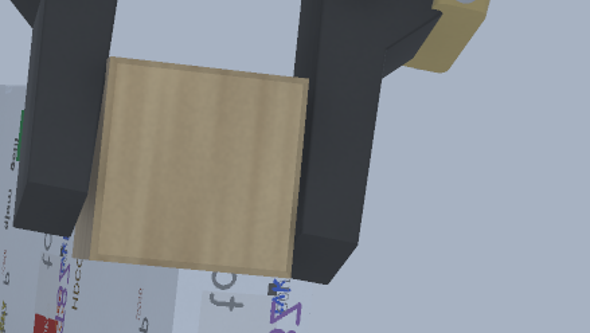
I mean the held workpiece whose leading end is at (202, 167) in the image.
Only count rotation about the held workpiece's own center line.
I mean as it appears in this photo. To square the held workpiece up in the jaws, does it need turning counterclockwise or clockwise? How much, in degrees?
5° clockwise

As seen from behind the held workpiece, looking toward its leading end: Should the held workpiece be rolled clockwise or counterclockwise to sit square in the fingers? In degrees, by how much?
5° counterclockwise

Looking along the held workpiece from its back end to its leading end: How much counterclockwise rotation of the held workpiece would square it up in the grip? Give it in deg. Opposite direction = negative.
5
